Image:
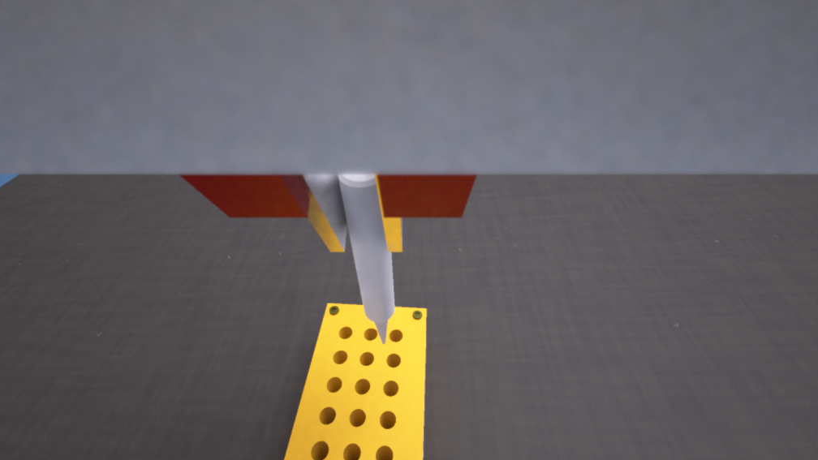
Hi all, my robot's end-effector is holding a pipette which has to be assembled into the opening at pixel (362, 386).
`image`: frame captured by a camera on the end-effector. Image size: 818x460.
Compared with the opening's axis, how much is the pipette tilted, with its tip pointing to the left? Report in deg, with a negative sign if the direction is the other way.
-1
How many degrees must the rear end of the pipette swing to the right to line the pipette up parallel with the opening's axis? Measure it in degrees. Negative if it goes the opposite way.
1
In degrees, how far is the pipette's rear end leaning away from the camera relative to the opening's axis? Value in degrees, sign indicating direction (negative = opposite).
-3
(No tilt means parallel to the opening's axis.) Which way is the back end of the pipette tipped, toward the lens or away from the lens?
Toward the lens
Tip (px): x=383, y=342
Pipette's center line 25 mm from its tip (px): x=380, y=314
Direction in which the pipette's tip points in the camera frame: [0.00, 0.69, 0.72]
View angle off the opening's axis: 22 deg
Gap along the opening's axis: 44.0 mm
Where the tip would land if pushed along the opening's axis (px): x=388, y=383
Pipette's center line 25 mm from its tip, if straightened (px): x=380, y=311
